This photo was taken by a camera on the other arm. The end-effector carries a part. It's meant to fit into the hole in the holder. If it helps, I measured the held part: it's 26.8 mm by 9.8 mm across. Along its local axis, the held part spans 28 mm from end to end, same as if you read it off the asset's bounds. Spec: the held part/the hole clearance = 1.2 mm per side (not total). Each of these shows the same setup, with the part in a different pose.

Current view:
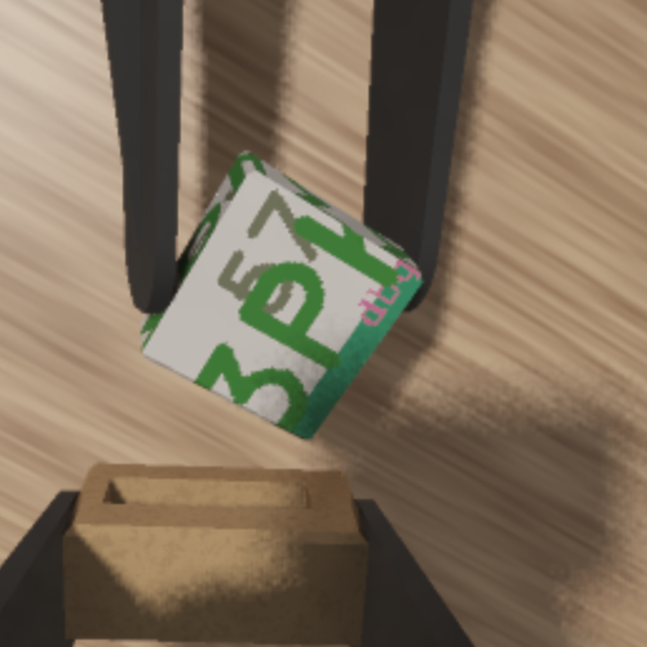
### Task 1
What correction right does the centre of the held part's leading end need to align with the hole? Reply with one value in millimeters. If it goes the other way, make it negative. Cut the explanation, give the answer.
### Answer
-2
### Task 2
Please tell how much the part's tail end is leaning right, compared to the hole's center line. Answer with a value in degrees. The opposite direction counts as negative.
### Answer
29
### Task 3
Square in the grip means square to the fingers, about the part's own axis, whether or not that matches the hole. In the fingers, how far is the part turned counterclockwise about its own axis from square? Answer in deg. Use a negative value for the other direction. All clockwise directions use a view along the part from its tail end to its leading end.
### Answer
-11
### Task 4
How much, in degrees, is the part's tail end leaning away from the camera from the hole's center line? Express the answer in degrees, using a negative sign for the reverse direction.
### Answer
-10
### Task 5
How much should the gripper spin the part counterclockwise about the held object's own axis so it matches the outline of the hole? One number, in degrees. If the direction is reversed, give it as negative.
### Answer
-9
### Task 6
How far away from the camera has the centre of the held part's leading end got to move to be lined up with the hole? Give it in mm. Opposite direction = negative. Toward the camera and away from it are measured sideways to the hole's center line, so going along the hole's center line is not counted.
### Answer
-1
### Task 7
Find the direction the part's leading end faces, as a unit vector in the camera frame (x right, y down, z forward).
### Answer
[-0.53, 0.72, 0.45]

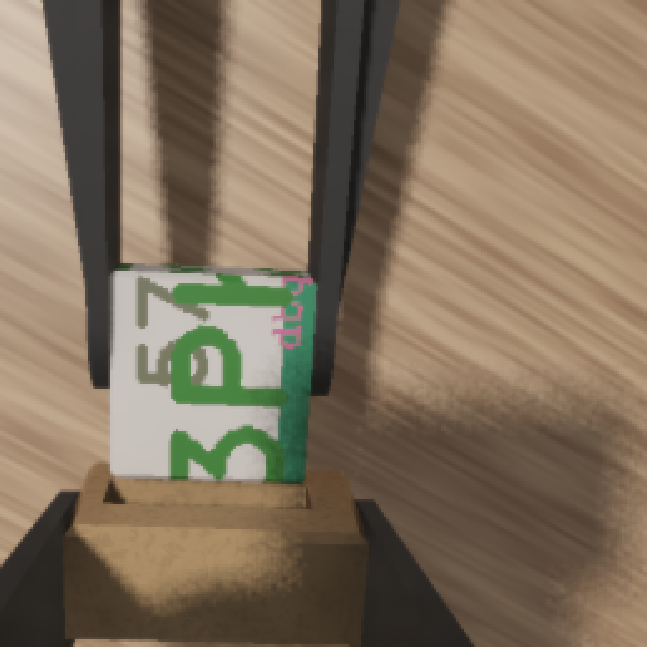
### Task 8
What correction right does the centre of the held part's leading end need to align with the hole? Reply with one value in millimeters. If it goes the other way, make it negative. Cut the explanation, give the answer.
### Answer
0
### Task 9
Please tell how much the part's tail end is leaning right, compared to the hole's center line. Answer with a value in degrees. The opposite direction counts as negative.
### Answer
0
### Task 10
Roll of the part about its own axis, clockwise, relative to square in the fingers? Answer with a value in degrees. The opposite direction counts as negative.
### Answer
0
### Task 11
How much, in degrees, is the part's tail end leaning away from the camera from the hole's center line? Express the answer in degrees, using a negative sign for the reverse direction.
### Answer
0
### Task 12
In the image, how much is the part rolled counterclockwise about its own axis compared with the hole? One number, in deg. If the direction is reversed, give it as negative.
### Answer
0
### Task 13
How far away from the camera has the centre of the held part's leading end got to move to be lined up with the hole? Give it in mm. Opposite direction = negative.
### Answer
0
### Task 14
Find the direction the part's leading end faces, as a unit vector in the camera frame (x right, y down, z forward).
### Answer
[-0.04, 0.92, 0.38]
